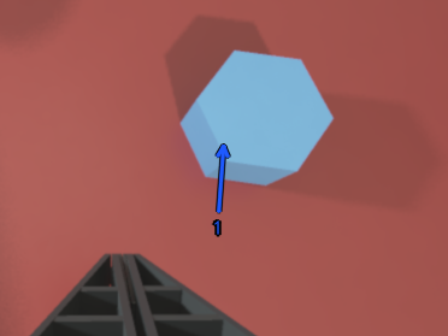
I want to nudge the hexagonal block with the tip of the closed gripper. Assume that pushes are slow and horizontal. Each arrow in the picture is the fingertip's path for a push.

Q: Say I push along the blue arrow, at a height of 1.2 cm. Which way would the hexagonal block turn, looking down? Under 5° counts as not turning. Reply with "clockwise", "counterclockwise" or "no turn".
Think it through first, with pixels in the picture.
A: The push goes from (218, 211) to (223, 146).
In the picture, it goes mostly up.
The center of mass is at (250, 121). Projected to the push's height, it's at (246, 125).
The push's line passes left of the center of mass.
Pushing up, left of the center of mass, turns it clockwise.
Answer: clockwise
